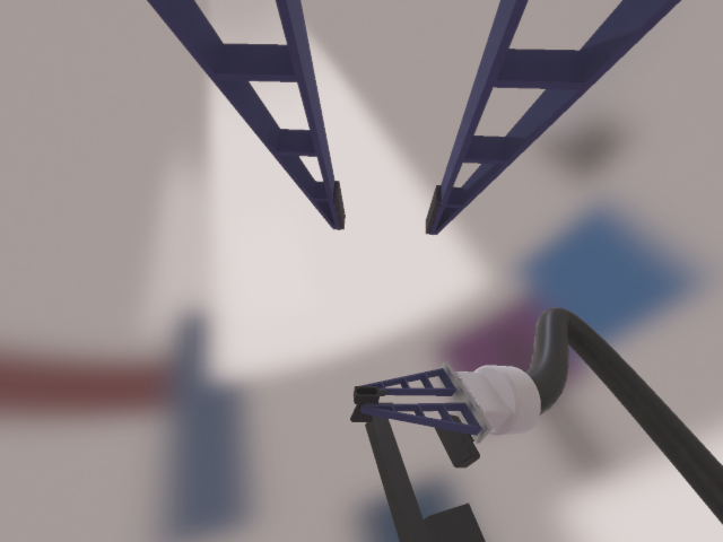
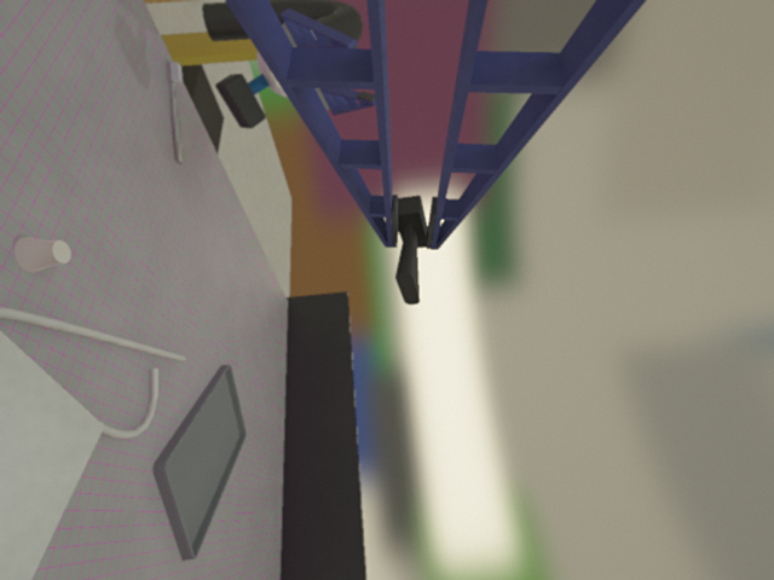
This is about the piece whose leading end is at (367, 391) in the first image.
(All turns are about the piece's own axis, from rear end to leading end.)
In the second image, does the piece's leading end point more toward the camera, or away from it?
Away
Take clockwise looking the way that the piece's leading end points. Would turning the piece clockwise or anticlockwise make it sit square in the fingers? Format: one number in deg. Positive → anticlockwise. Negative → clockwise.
-13
